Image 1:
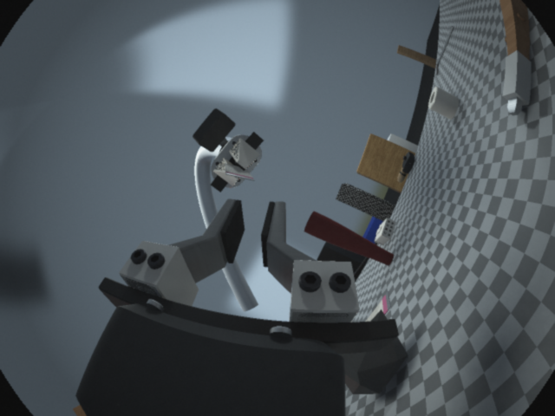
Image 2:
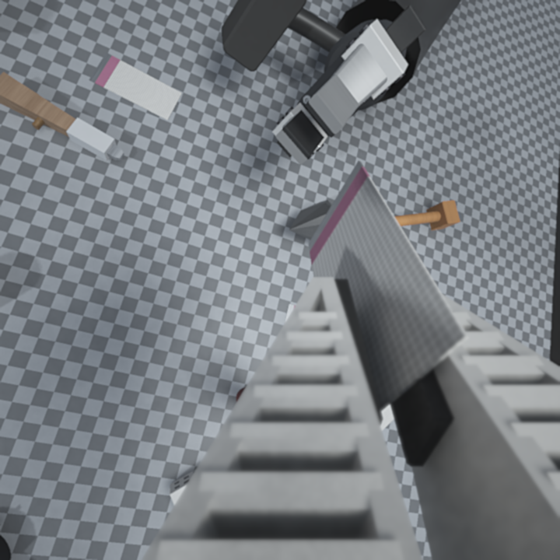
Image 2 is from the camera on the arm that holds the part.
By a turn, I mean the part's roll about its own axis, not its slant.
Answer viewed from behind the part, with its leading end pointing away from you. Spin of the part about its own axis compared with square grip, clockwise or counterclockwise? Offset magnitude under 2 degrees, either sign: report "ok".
clockwise

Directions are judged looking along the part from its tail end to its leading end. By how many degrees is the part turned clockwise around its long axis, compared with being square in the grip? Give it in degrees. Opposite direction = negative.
24.7
